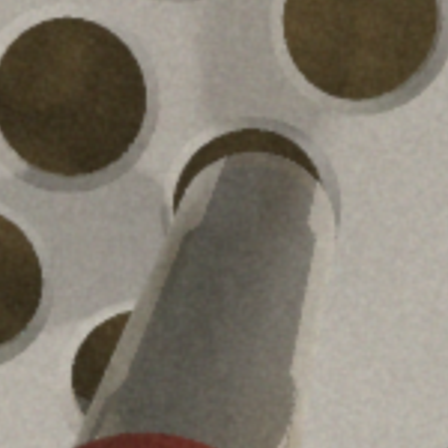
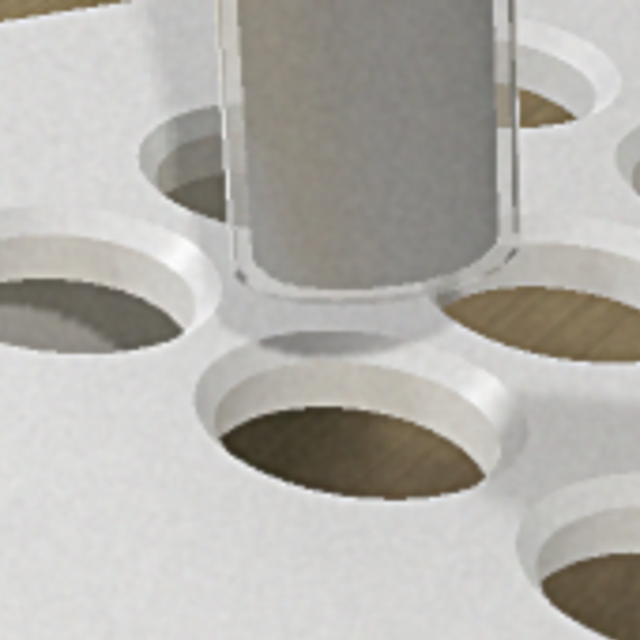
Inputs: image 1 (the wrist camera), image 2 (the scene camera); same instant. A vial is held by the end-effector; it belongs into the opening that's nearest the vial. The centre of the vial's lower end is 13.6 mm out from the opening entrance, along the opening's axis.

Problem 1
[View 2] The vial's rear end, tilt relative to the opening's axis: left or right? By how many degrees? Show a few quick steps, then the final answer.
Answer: Tip at [374, 266]
10 mm back along its center line: [370, 146]
If it were straight, that would be at [395, 154]
The difference has a component of 26.3 px left
At about 12.5 px/mm, that's 26.3 / 12.5 = 2.1 mm
Its rear end leans asin(2.1 / 10) = 12° that way, so its tip points right
Final answer: left, 12°
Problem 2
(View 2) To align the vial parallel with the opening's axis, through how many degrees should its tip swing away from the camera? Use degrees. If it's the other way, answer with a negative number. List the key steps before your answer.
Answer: If it were straight, the vial would be seen about 63° from end-on
It's seen about 74° from end-on
Its rear end leans 74 - 63 = 11° away from the camera, so its tip points towards the camera
Final answer: 11
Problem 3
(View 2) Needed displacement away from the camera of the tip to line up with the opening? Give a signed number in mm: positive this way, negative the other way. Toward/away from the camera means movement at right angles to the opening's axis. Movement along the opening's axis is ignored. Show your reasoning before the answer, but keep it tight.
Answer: Tip at [374, 266], opening at [360, 411]
Gap along the axis ≈ 13.6 mm
Pushed straight in, it lands at [349, 409]
Its miss has a component of 0.6 px away from the camera
Scale that way ≈ 5.83 px/mm
Offset = 0.6 / 5.83 = 0.1 mm
Final answer: -0.1
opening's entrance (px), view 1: [250, 209]
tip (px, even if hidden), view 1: [256, 227]
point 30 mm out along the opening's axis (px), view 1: [265, 236]
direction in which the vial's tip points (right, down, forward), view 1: [0.17, -0.48, 0.86]
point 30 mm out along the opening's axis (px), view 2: [420, 81]
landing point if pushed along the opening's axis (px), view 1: [249, 215]
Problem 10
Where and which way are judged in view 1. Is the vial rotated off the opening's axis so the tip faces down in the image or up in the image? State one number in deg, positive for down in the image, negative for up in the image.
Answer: -12
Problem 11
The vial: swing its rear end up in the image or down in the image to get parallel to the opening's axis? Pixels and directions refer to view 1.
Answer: up
